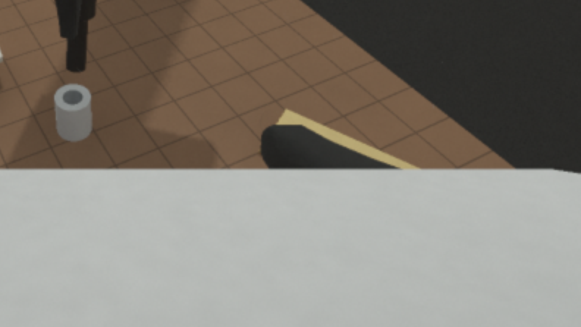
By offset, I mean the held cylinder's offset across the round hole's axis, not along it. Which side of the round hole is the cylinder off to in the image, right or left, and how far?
Right, 2.3 mm

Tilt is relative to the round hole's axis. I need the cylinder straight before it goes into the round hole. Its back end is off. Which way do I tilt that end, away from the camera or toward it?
Toward the camera.

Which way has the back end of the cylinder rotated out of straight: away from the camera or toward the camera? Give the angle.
Away from the camera, 12°

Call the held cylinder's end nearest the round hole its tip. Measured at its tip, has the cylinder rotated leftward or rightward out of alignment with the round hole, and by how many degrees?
Leftward, 4°

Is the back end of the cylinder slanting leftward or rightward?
It slants rightward.

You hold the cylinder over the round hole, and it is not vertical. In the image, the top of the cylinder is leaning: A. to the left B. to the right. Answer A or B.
B
